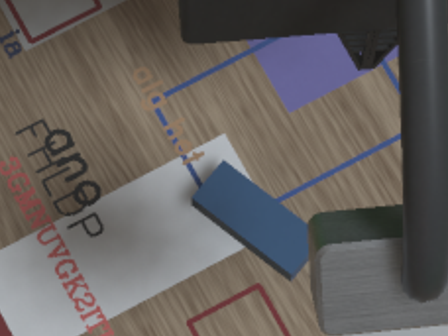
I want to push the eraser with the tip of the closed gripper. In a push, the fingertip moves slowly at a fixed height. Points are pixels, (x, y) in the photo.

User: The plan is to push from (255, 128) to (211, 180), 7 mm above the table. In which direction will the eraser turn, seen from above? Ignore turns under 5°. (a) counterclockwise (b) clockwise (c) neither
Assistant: a
